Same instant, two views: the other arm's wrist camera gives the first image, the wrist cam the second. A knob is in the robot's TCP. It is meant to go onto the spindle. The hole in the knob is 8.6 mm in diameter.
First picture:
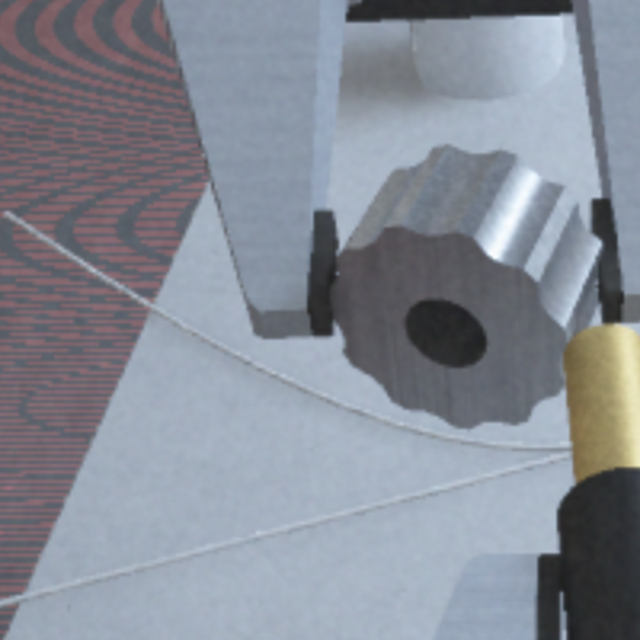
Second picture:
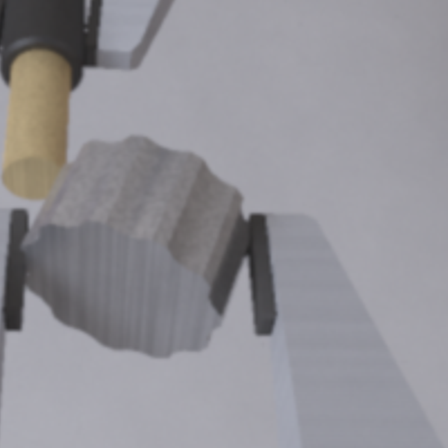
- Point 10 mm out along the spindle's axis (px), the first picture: (597, 291)
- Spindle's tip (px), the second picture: (33, 179)
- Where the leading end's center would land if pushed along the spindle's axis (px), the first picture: (446, 365)
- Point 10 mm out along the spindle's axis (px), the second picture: (29, 240)
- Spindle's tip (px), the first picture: (605, 357)
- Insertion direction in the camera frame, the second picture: [0.00, -0.79, 0.62]
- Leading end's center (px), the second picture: (154, 209)
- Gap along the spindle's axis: 4.6 mm
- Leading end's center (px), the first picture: (445, 334)
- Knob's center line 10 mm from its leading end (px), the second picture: (128, 269)
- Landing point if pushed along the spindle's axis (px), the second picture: (154, 182)
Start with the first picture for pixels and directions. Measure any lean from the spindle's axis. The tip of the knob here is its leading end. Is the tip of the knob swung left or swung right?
It's swung left.
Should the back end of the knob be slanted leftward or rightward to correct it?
It should be slanted leftward.
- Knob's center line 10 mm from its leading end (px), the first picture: (477, 273)
